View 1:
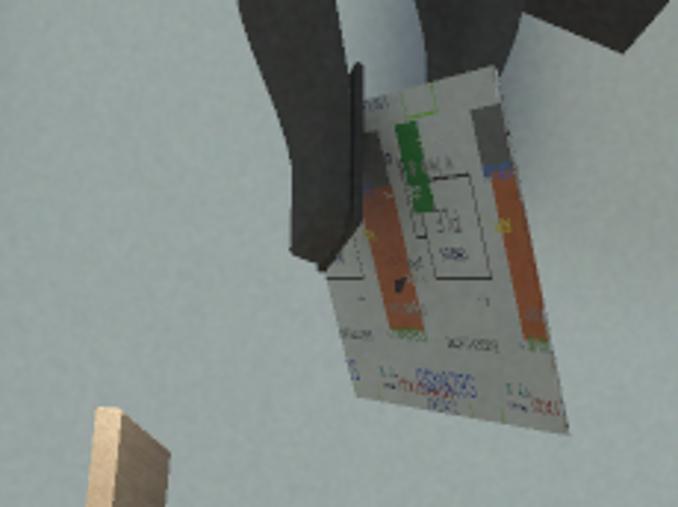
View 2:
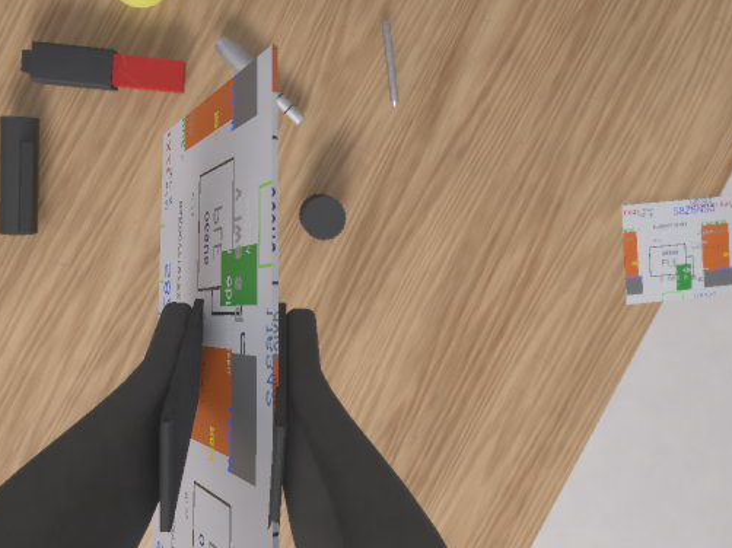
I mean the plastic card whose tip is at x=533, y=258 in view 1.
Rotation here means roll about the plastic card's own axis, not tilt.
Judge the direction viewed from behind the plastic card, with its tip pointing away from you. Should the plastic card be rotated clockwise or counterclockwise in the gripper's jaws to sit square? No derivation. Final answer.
Counterclockwise

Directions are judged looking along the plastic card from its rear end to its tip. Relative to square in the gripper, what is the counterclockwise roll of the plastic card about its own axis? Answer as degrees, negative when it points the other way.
-25

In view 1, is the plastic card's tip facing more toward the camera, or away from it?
Toward
